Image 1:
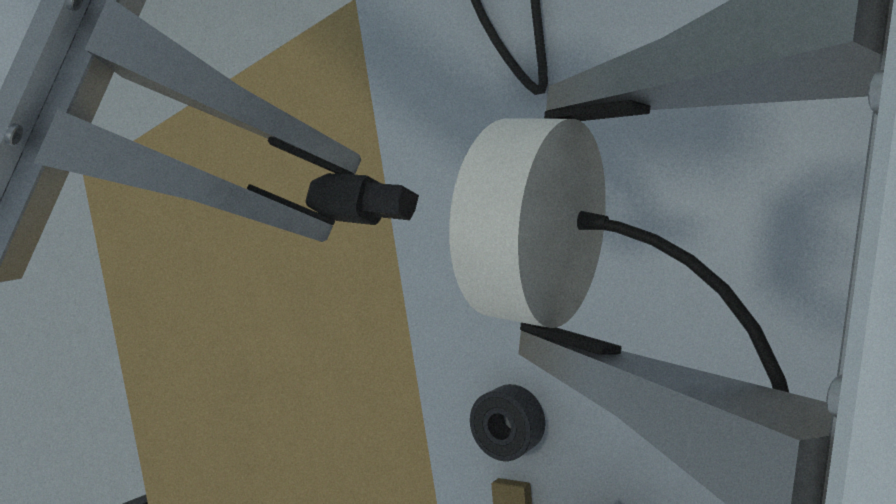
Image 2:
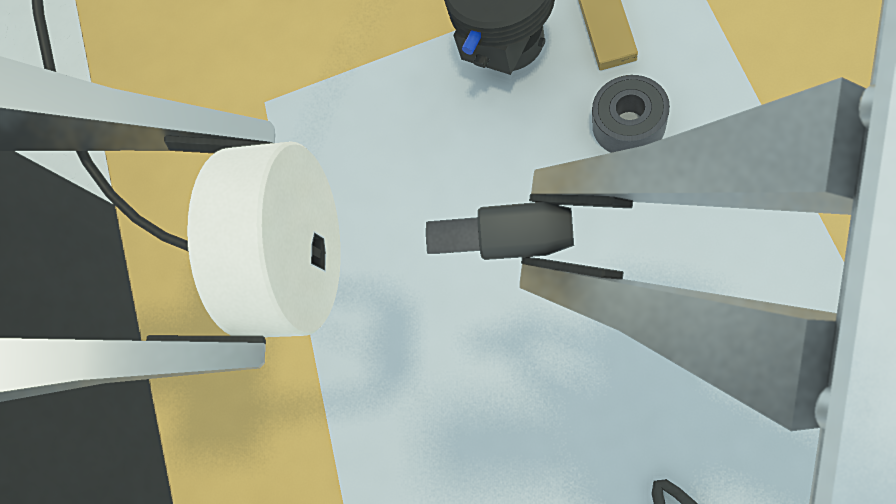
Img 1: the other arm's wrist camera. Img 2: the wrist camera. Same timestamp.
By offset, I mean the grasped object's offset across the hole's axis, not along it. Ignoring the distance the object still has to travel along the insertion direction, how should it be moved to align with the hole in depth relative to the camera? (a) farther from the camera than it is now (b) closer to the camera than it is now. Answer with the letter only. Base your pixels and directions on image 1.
a
